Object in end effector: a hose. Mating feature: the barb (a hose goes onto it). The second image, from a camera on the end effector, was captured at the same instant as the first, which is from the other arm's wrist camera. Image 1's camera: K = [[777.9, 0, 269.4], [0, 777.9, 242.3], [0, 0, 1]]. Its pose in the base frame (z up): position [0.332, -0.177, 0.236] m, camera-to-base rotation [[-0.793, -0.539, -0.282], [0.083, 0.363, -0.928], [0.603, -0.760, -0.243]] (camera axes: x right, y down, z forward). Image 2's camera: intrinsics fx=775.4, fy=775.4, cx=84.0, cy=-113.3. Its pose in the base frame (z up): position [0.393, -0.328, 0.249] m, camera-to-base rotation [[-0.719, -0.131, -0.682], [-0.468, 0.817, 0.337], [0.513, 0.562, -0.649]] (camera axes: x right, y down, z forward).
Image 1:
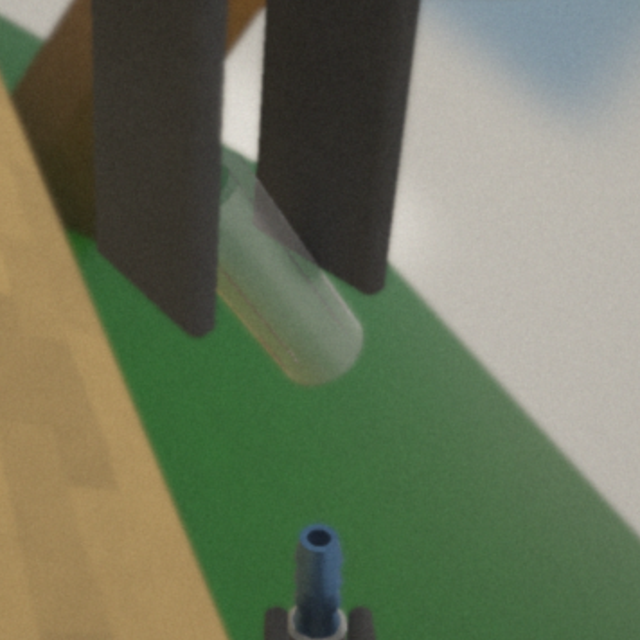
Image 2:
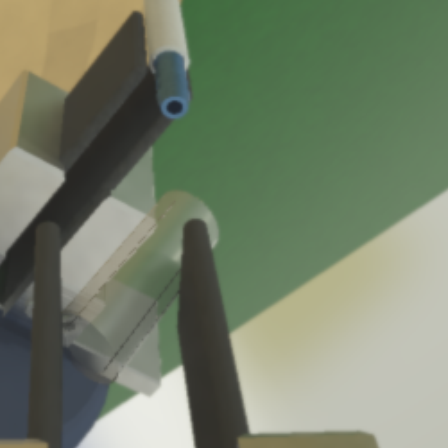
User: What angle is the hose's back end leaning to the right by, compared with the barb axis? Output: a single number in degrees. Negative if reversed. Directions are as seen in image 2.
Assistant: -34
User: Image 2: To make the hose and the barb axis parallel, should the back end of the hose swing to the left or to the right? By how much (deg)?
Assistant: right, 34°
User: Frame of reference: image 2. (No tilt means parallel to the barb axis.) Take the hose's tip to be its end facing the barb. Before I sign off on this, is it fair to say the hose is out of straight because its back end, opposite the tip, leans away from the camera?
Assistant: No
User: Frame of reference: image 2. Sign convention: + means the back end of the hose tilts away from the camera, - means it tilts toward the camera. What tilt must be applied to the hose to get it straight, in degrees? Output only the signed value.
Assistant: +6
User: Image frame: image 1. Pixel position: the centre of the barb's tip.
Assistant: (319,537)
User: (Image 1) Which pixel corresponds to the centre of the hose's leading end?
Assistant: (323,350)
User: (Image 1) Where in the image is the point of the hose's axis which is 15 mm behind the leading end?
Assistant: (259,266)
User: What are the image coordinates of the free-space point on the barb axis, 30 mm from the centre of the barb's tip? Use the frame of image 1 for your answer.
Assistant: (325,327)
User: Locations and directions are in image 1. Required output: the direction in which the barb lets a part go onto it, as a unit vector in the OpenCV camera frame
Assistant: [0.00, 0.93, 0.36]
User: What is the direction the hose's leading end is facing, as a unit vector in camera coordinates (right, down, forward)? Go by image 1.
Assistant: [0.48, 0.65, 0.58]
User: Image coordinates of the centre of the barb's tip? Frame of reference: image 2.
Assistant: (174,107)
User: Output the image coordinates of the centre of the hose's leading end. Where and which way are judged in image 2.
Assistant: (189,218)
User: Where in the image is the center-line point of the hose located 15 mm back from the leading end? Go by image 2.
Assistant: (136,285)
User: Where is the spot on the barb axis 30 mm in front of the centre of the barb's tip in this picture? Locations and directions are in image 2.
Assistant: (191,235)
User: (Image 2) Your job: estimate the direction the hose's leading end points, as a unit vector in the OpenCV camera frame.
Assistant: [0.59, -0.29, 0.75]
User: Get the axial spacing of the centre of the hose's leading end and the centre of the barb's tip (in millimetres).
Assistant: 27.0 mm
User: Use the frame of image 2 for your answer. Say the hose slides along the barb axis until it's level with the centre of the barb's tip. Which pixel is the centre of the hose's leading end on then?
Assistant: (175,106)
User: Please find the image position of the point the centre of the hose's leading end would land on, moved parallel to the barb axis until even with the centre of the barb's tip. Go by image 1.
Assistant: (318,536)
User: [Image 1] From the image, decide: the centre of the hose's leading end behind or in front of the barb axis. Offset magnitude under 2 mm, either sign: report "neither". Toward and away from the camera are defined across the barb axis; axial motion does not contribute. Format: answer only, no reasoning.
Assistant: neither
